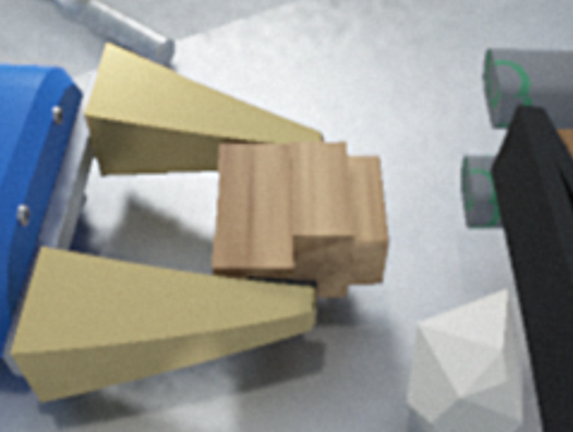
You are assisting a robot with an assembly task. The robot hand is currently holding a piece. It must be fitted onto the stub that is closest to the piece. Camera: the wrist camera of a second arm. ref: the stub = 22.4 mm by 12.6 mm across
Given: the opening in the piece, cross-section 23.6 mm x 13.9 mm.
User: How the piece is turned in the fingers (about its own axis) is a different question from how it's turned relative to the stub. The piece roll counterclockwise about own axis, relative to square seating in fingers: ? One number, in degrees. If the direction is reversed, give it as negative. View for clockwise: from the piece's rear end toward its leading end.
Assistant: 0
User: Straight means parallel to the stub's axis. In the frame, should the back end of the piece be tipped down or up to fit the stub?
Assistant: up
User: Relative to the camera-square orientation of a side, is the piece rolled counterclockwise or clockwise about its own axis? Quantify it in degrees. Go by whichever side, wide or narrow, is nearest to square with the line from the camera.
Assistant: counterclockwise, 36 deg
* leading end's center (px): (381, 219)
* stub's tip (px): (466, 191)
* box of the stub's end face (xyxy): [460, 155, 473, 229]
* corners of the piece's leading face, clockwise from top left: (380, 151), (390, 244), (382, 286), (374, 197)
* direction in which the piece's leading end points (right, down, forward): [1.00, -0.01, -0.03]
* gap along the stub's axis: 23 mm
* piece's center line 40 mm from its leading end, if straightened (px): (232, 215)
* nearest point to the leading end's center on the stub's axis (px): (382, 190)
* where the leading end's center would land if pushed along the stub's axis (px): (465, 219)
